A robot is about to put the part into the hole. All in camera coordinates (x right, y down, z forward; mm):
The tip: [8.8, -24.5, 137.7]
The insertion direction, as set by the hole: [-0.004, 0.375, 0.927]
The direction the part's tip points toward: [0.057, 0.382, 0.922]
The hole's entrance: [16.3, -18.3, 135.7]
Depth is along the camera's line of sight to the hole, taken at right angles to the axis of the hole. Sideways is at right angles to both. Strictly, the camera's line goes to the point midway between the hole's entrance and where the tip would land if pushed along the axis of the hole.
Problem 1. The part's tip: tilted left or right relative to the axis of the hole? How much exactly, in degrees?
4° right
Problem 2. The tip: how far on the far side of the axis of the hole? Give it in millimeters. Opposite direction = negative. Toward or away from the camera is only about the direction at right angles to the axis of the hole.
5.0
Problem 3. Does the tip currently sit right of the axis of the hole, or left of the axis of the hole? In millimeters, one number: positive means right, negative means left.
-8.6
